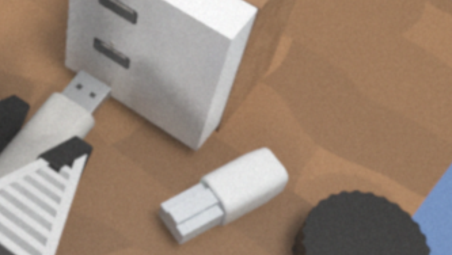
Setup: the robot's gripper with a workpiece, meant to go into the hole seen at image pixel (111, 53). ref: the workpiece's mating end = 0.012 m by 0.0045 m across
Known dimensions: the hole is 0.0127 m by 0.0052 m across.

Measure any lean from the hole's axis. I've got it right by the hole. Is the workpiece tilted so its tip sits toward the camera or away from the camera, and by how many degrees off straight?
Tip toward the camera, 4°
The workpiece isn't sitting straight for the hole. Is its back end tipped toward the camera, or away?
Away
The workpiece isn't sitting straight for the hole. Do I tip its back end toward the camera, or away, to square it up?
Toward
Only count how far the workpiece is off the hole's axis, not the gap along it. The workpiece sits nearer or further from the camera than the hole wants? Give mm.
Further, 11 mm.
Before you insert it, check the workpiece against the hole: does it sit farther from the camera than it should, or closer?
Farther
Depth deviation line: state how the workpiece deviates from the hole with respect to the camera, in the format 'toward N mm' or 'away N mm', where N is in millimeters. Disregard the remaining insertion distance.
away 11 mm
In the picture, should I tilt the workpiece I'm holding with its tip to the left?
No
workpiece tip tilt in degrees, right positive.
-2
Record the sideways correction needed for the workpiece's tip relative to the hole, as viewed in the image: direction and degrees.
Right, 2°
